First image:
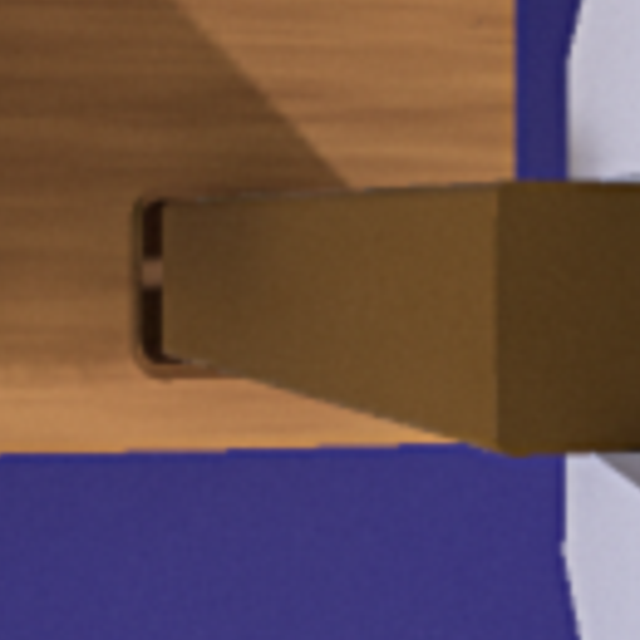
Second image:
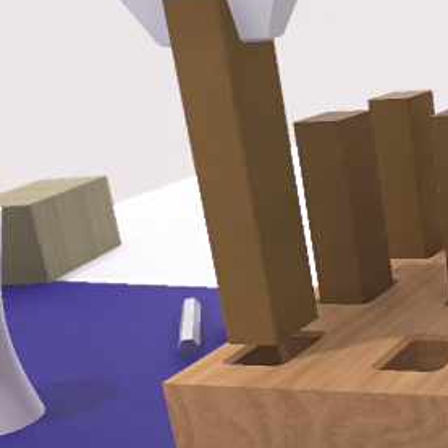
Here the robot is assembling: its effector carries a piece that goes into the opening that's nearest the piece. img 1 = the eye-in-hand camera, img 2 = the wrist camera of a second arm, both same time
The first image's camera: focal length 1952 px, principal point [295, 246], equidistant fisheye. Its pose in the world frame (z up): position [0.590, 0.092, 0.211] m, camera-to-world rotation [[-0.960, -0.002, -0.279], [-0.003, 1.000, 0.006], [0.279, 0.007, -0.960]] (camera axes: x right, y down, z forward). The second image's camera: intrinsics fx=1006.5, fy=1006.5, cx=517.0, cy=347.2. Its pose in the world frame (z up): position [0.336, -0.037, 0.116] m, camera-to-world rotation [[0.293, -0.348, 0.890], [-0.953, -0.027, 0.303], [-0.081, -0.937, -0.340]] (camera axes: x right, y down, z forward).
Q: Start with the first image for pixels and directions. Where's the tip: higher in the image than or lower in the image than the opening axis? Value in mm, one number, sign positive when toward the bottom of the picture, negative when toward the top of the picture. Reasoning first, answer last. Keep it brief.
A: Tip at [276, 278], opening at [262, 282]
Gap along the axis ≈ 4.5 mm
Pushed straight in, it lands at [262, 277]
Its miss has a component of 5.5 px toward the top of the picture
Scale that way ≈ 10.75 px/mm
Offset = 5.5 / 10.75 = 0.5 mm
Answer: -0.5
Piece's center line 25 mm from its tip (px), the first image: [361, 286]
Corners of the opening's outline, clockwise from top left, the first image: [144, 199], [377, 201], [376, 363], [144, 366]
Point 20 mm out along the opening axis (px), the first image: [325, 288]
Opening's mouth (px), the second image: [275, 347]
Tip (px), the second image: [274, 330]
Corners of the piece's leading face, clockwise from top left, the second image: [226, 344], [271, 315], [320, 316], [278, 345]
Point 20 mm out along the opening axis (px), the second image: [262, 270]
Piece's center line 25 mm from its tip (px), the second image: [257, 231]
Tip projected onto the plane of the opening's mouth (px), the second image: [277, 347]
